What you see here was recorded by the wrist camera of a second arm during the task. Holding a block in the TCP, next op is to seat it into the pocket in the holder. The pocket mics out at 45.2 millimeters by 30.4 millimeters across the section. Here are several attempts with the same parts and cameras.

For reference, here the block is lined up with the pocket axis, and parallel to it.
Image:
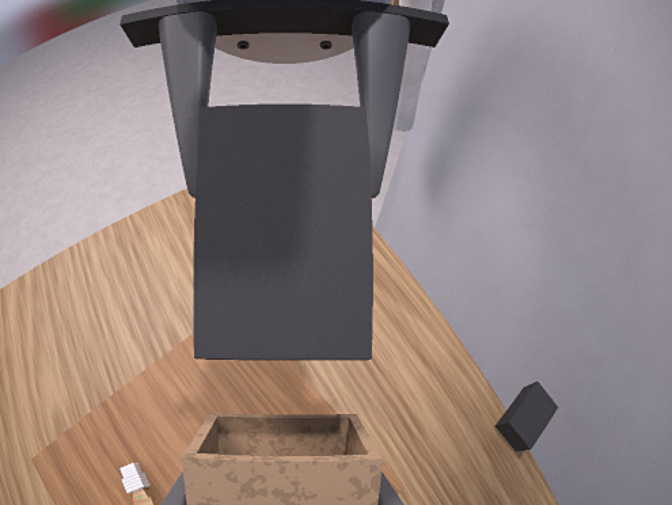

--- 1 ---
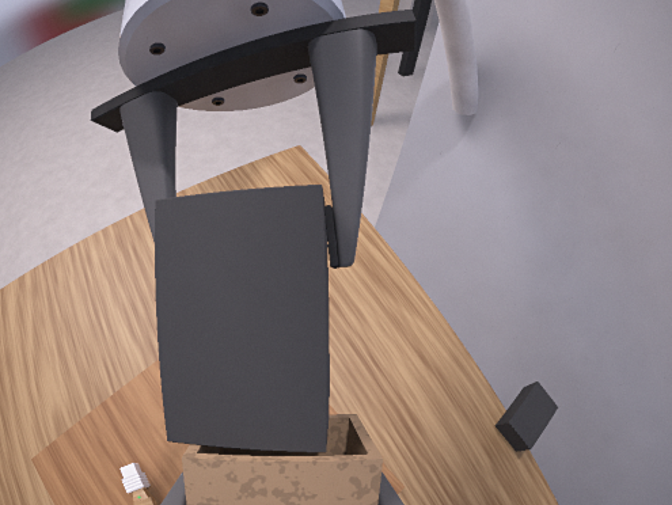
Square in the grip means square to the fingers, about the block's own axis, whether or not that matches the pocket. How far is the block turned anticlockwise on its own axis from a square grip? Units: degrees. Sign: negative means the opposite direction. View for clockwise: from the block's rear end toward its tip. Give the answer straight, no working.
9

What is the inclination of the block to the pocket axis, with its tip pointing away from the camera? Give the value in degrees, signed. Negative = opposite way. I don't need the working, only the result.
1

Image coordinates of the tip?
(254, 429)

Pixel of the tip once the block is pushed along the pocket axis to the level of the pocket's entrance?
(254, 432)

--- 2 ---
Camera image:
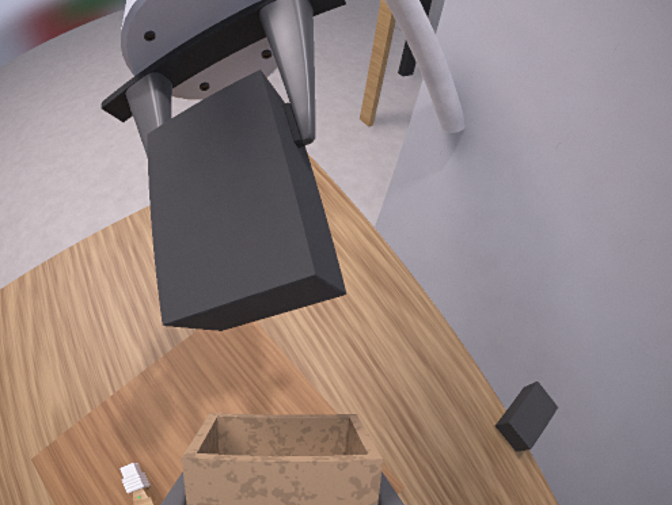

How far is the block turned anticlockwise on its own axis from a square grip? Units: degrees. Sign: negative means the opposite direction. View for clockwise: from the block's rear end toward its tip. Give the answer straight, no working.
0

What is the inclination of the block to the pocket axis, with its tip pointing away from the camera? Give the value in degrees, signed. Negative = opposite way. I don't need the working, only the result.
-14

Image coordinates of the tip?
(258, 309)

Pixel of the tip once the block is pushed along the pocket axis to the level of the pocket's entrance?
(259, 437)

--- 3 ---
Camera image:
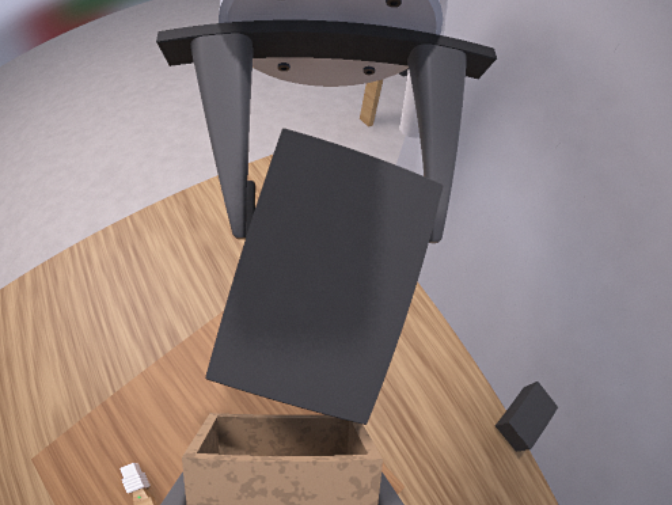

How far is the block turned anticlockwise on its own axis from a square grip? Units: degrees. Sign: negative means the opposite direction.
1

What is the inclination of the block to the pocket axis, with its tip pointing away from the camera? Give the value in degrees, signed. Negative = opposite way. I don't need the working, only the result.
3

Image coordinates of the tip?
(286, 386)

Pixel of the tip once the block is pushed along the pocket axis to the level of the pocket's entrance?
(286, 431)

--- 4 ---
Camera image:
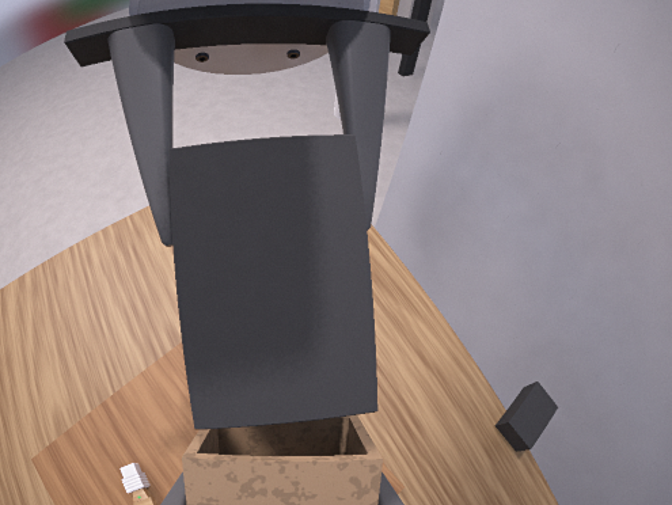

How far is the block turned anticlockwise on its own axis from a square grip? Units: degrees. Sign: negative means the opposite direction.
-5

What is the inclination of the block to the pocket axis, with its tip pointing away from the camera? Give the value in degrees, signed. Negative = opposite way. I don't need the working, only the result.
2

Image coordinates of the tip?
(283, 403)

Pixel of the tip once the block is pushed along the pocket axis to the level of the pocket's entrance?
(283, 442)

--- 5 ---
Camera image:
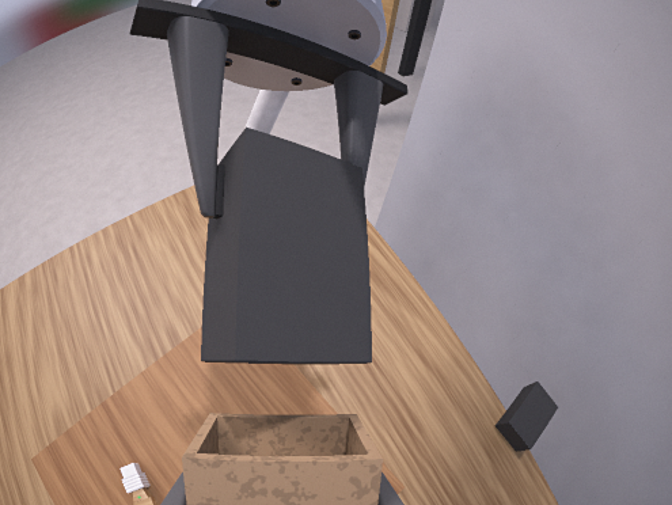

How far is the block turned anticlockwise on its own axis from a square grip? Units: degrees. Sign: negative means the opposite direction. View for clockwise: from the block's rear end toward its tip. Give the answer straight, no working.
1

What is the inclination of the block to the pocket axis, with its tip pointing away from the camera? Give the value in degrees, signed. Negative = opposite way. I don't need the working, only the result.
-12

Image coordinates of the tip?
(285, 363)

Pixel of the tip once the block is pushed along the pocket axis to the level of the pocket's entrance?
(284, 427)

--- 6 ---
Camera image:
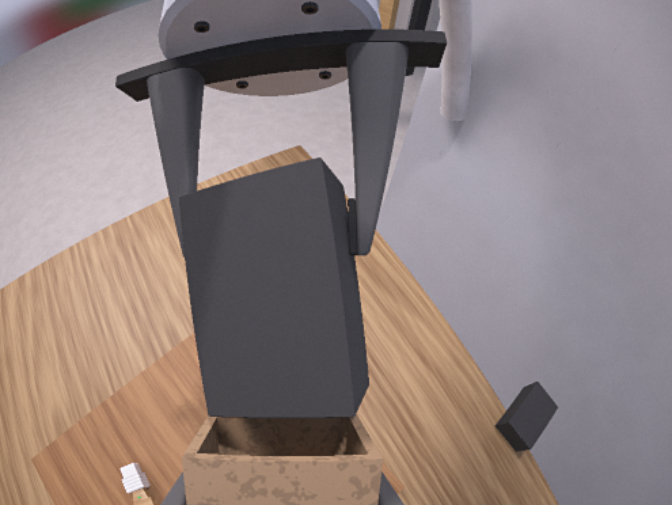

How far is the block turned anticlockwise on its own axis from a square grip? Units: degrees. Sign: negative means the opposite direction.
-9

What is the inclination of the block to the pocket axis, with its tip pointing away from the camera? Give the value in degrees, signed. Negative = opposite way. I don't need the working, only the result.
0

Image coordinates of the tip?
(293, 402)

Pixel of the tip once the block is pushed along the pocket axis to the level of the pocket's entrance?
(292, 426)

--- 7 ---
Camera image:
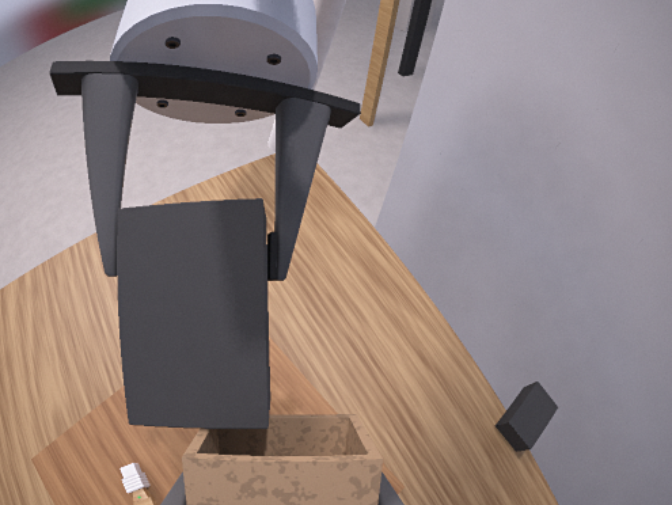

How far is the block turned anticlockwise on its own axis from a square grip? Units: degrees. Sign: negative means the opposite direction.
-21

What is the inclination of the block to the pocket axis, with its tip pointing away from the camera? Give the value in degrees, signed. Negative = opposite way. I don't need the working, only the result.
1

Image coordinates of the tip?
(204, 412)

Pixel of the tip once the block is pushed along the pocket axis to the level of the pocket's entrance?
(205, 417)
